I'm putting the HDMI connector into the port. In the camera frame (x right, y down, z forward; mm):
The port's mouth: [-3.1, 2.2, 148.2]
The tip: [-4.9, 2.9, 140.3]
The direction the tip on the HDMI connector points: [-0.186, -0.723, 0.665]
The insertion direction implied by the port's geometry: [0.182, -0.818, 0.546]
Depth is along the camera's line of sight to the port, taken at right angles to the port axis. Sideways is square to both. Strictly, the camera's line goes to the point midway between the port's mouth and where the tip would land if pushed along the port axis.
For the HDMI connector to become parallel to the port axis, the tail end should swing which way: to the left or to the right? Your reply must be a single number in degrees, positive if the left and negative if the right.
19.5
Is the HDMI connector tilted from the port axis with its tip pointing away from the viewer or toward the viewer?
Away
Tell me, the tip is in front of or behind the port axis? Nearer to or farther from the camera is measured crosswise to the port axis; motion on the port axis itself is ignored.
In front
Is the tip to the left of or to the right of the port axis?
Left
